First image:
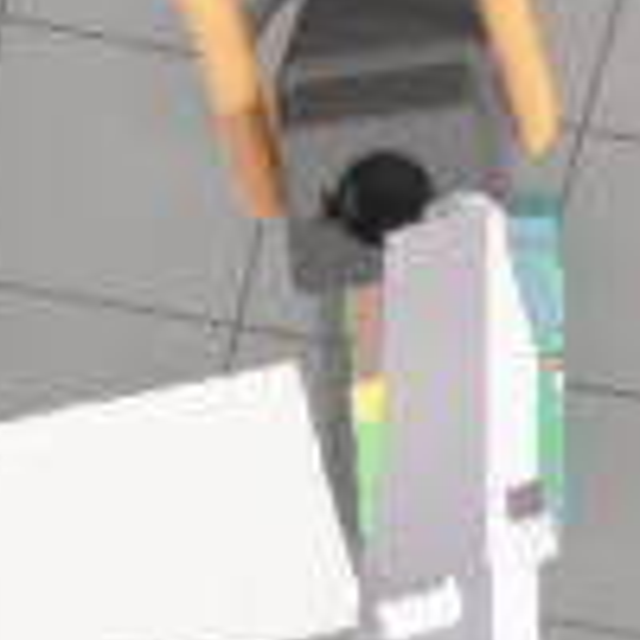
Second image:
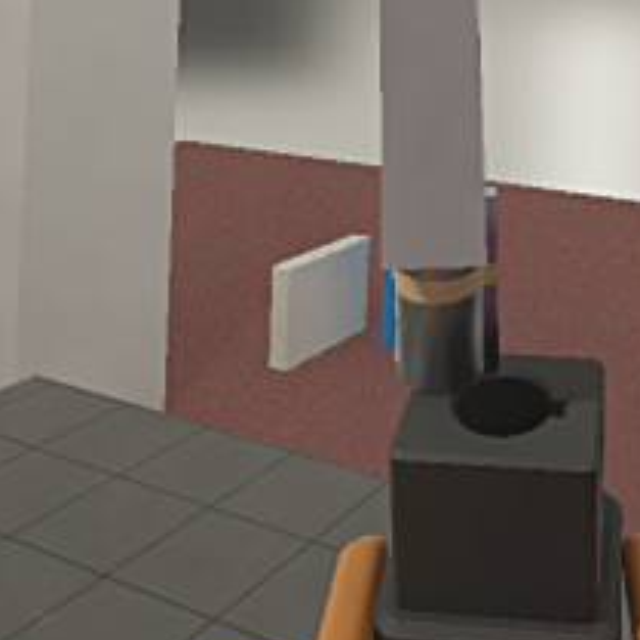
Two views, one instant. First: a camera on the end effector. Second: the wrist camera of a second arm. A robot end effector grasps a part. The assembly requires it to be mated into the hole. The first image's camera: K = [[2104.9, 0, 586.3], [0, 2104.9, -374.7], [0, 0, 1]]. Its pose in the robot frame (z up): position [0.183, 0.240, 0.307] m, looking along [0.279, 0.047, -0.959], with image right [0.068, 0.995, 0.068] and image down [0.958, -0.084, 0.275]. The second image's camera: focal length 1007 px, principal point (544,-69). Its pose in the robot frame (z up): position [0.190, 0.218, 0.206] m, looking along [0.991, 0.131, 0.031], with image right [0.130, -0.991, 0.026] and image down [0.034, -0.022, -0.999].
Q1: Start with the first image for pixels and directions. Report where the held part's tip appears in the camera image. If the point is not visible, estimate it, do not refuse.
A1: (462,235)
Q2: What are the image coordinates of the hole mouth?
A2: (384,200)
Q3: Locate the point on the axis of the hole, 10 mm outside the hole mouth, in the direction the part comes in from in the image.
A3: (377,250)
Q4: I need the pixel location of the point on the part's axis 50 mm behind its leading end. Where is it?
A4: (454,597)
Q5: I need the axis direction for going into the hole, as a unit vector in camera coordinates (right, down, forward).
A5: [-0.05, -0.06, 1.00]
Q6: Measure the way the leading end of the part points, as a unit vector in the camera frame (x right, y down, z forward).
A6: [-0.05, -0.06, 1.00]
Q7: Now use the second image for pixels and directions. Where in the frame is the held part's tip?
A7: (441,368)
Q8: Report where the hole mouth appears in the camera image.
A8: (503,401)
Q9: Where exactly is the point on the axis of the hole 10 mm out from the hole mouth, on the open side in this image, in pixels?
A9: (501,274)
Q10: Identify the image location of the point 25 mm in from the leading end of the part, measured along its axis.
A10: (433,53)
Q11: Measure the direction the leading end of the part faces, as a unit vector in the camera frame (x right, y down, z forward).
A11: [0.00, 0.98, 0.19]
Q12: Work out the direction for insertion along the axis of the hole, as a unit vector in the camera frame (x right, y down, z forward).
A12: [0.00, 0.98, 0.19]
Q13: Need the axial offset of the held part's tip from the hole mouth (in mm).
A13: 0 mm
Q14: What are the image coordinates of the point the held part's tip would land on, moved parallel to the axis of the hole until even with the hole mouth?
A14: (441,369)
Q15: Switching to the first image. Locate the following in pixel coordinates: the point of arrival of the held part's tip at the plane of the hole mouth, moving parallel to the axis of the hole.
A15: (462,235)
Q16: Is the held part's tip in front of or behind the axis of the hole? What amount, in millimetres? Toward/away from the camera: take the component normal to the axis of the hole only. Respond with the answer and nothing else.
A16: Behind, 2 mm
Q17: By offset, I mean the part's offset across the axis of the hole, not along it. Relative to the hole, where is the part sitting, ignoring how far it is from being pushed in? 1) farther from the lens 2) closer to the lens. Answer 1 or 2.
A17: 1
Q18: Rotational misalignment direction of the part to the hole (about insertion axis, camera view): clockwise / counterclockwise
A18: counterclockwise
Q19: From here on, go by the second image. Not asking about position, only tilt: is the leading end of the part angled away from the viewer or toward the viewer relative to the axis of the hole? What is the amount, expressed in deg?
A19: 0 degrees
